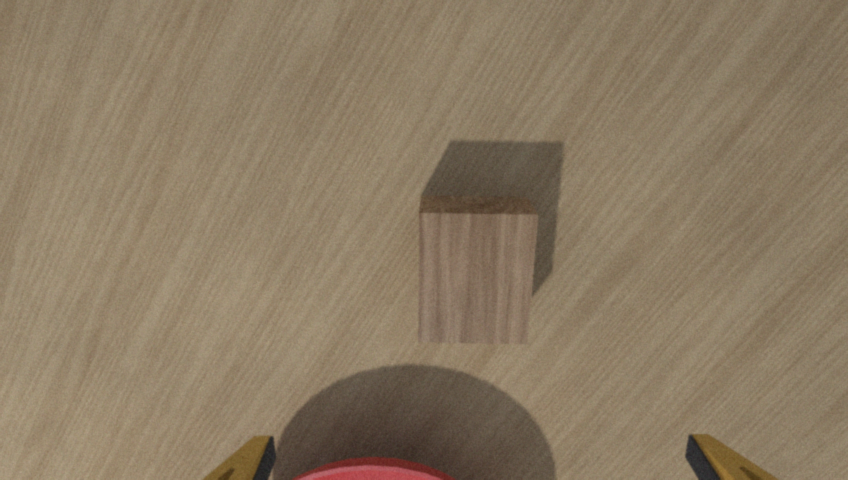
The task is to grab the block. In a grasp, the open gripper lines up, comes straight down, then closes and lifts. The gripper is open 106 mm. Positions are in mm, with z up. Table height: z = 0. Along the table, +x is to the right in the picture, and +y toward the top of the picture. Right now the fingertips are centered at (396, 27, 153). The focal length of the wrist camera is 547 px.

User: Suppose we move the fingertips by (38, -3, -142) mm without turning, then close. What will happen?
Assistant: A finger hits the block on the way in.

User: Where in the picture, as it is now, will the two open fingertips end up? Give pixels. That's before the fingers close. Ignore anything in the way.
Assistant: (428, 260) and (640, 257)

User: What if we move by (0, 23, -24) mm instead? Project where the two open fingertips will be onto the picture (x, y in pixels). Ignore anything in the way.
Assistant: (290, 325) and (662, 322)

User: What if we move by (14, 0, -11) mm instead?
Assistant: (334, 420) and (719, 419)

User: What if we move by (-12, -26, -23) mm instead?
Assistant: (264, 462) and (602, 461)

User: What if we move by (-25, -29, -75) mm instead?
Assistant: (270, 377) and (531, 375)
